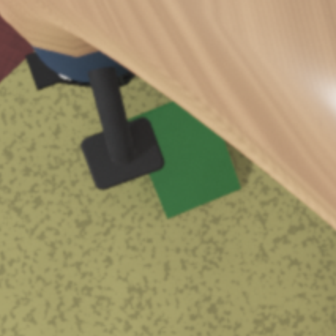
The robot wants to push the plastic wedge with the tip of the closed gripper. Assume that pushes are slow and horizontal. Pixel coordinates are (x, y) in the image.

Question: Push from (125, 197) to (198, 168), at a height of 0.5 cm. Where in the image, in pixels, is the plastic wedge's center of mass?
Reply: (180, 144)

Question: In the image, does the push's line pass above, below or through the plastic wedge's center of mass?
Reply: Below it

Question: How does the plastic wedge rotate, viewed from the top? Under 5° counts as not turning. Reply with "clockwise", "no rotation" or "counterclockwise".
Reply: counterclockwise
